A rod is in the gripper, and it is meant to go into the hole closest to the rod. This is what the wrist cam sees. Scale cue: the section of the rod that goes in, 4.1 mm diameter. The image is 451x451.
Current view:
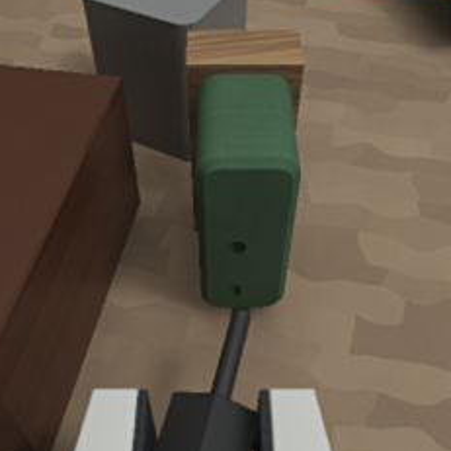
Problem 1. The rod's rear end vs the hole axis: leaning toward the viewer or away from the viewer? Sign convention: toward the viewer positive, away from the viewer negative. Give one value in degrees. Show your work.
If it were straight, the rod would be seen about 58° from end-on
It's seen about 62° from end-on
Its rear end leans 62 - 58 = 4° away from the viewer, so its tip points toward the viewer
So: -4
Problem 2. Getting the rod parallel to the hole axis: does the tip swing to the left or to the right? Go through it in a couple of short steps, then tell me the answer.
Tip at (242, 313)
20 mm back along its center line: (217, 406)
If it were straight, that would be at (245, 406)
The difference has a component of 27.6 px to the left
At about 5.42 px/mm, that's 27.6 / 5.42 = 5.1 mm
Its rear end leans asin(5.1 / 20) = 15° that way, so its tip points to the right
So: Left
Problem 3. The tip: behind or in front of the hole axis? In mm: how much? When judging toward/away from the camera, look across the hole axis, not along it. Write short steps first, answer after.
Tip at (242, 313), hole at (236, 247)
Gap along the axis ≈ 17.3 mm
Pushed straight in, it lands at (239, 247)
Its miss has a component of 0.1 px away from the viewer
Scale that way ≈ 2.78 px/mm
Offset = 0.1 / 2.78 = 0.0 mm
So: 0.0 mm
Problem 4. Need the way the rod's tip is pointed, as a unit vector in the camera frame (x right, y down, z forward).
[0.25, -0.78, 0.57]
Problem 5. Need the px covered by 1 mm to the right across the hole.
4.5
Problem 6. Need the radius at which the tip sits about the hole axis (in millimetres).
0.7
